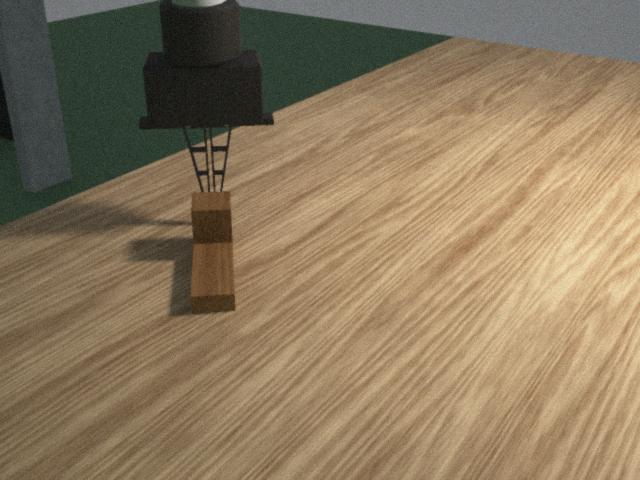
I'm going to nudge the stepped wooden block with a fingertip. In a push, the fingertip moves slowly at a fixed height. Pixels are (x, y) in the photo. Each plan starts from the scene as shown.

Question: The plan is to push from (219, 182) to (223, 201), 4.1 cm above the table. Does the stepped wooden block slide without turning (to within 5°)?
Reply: Yes

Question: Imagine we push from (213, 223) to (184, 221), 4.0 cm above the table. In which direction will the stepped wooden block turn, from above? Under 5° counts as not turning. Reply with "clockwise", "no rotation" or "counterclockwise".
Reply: no rotation

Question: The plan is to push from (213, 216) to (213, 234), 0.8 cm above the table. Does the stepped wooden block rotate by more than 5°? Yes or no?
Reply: No

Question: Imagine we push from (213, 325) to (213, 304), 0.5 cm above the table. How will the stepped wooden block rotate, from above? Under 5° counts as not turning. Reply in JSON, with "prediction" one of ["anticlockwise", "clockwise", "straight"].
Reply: {"prediction": "straight"}

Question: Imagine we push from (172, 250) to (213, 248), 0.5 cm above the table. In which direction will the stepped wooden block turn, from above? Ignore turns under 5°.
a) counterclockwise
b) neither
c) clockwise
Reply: c
